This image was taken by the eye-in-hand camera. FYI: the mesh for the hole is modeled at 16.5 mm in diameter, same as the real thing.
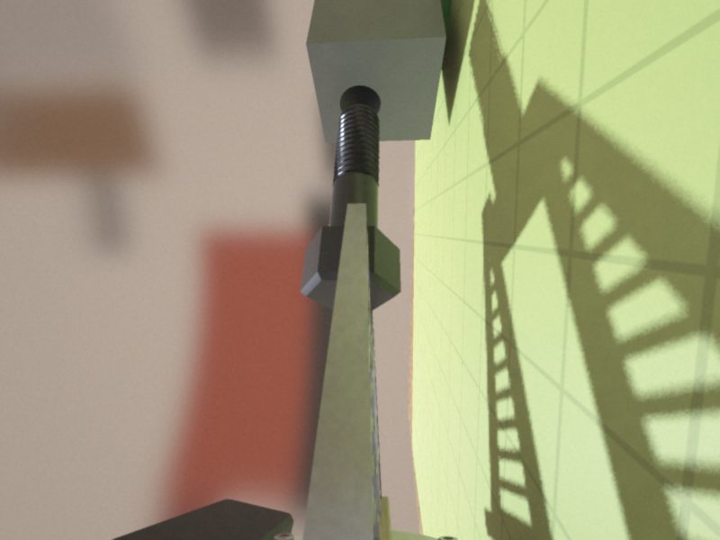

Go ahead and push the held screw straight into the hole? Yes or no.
Yes. It's lined up and straight, so slide it straight in.
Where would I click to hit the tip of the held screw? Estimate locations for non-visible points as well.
(359, 121)
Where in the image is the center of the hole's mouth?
(360, 104)
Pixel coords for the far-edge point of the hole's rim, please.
(359, 122)
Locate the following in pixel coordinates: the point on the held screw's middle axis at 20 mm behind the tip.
(357, 159)
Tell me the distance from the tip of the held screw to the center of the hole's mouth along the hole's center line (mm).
9 mm
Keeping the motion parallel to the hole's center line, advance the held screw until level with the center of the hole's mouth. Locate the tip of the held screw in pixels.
(360, 105)
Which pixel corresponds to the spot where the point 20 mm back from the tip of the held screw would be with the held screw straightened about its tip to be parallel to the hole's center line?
(357, 159)
